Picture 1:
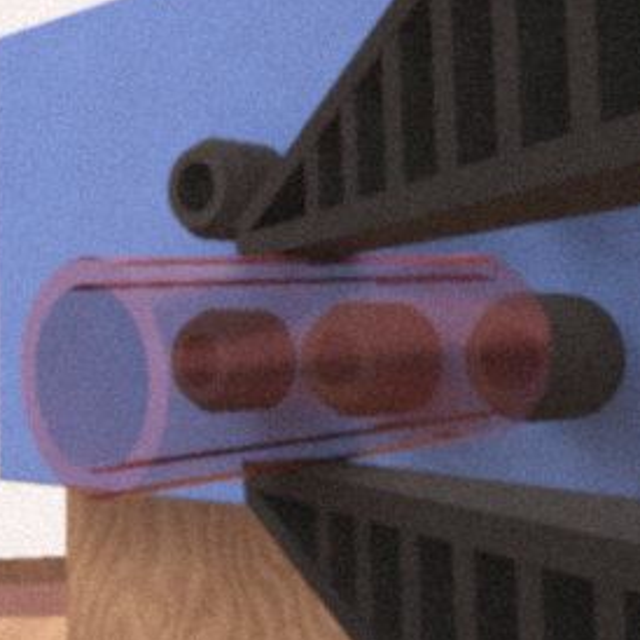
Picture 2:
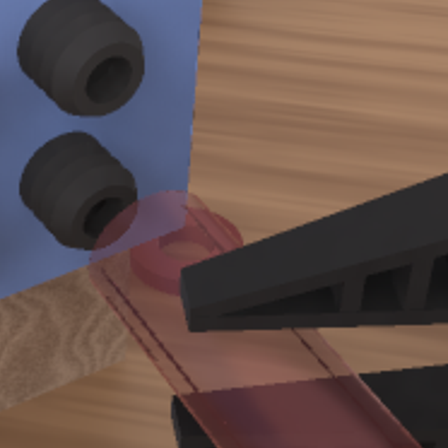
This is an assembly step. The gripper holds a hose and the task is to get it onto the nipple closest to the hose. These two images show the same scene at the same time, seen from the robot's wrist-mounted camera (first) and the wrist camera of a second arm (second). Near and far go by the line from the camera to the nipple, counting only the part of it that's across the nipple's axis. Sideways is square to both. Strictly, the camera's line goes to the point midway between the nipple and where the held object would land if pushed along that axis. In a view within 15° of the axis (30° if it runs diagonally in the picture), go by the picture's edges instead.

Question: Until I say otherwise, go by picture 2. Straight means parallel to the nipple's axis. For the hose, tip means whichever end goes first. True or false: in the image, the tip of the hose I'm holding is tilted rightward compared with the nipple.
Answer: True

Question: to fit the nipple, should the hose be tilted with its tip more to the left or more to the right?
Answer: left

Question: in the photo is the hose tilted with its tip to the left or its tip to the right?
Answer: right

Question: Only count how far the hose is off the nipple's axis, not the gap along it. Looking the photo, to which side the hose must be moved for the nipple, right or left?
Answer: Left
